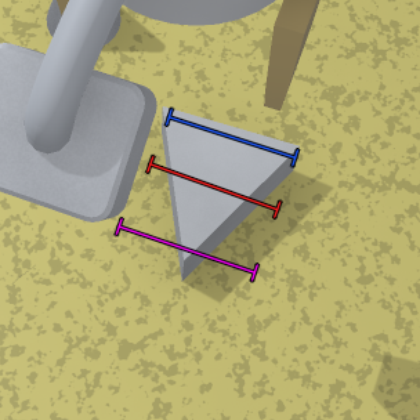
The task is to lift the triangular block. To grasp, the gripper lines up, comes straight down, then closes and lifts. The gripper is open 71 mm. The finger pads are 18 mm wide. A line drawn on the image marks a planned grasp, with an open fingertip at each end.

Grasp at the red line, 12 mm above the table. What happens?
It's held firmly, and lifts cleanly.
